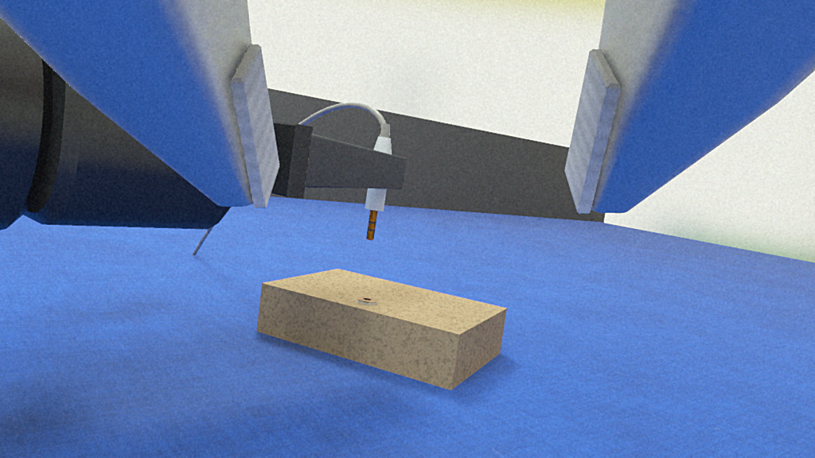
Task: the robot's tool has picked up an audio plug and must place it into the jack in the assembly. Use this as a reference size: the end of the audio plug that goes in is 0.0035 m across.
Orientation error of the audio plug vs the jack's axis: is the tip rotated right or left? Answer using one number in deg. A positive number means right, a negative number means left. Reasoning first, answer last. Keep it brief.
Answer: Tip at (369, 239)
30 mm back along its center line: (379, 174)
If it were straight, that would be at (378, 174)
The difference has a component of 0.8 px right
At about 2.23 px/mm, that's 0.8 / 2.23 = 0.4 mm
Its upper end leans asin(0.4 / 30) = 1° that way, so its tip points left
Answer: -1
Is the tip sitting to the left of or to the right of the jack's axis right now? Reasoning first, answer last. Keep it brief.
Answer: Tip at (369, 239), jack at (367, 299)
Gap along the axis ≈ 27.7 mm
Pushed straight in, it lands at (361, 299)
Its miss has a component of 5.2 px left
Scale that way ≈ 2.17 px/mm
Offset = 5.2 / 2.17 = 2.4 mm
Answer: left
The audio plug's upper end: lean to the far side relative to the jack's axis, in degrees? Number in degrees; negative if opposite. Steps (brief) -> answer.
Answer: If it were straight, the audio plug would be seen about 82° from end-on
It's seen about 83° from end-on
Its upper end leans 83 - 82 = 1° to the far side, so its tip points to the near side
Answer: 1
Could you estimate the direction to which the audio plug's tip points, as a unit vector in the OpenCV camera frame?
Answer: [-0.15, 0.98, 0.10]
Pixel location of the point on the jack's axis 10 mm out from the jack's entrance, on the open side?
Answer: (370, 278)
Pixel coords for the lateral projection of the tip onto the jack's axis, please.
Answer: (375, 240)
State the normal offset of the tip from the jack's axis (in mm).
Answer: 2.5 mm
